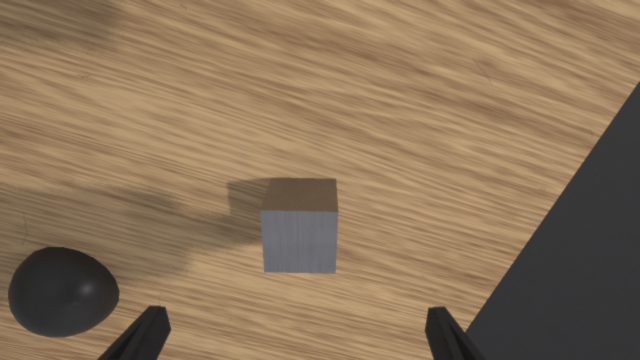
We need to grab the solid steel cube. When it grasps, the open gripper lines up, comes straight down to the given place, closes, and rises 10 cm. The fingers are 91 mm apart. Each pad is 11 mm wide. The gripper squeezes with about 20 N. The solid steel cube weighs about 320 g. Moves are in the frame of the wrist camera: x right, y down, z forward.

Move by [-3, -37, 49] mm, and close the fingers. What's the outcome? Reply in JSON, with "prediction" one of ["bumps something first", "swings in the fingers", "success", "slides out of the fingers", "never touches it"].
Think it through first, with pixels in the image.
Open fingertips: [205, 205] and [389, 204]
Their height above the table: 17 mm
Way in: clear.
The fingers overlap it by 18 mm from their tips.
Width at the pads: 33 mm
Once gripped, the pads press on it head-on.
Weight: about 320 g
Center of mass: [301, 223], 11 mm horizontally from the middle of where it's gripped
The pads can hold that.
Answer: {"prediction": "success"}
